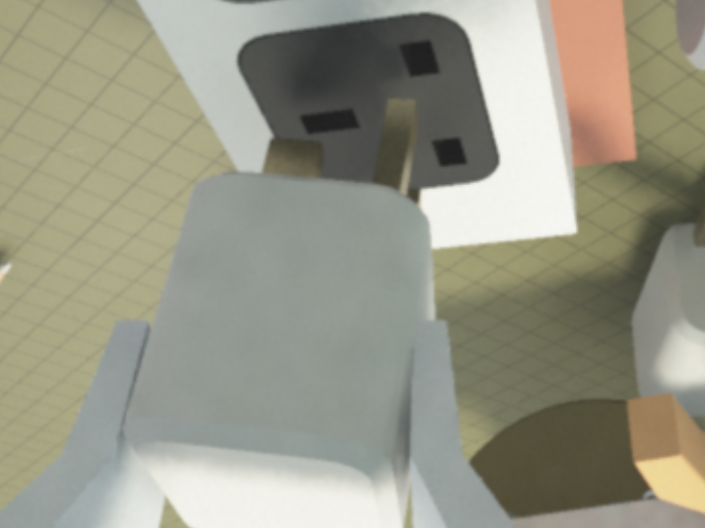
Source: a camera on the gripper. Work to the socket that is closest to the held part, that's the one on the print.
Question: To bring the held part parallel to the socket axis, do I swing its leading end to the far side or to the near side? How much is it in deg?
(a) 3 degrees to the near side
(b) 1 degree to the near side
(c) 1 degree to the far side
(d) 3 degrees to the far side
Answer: d

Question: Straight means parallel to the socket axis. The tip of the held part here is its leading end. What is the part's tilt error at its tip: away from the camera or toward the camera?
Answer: The tip is off by 3° toward the camera.

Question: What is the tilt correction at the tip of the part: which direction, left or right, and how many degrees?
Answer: Left, 7°

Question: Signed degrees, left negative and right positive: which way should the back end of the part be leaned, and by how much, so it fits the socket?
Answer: +7°

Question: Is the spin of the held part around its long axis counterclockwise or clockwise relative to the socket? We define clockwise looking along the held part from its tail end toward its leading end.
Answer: Clockwise

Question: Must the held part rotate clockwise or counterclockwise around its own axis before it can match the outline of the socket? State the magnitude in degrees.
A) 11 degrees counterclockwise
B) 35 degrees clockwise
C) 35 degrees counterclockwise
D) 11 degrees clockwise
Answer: A

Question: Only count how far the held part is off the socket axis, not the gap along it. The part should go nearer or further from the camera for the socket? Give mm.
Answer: Nearer, 1.6 mm.

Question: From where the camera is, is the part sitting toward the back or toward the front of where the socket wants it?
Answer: back
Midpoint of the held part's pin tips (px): (346, 150)
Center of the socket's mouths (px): (376, 115)
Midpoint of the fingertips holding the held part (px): (291, 376)
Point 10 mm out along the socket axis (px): (373, 166)
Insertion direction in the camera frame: [0.00, -0.85, 0.52]
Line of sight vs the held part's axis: 54 degrees
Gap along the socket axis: 5.9 mm
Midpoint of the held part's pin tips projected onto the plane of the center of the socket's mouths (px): (348, 120)
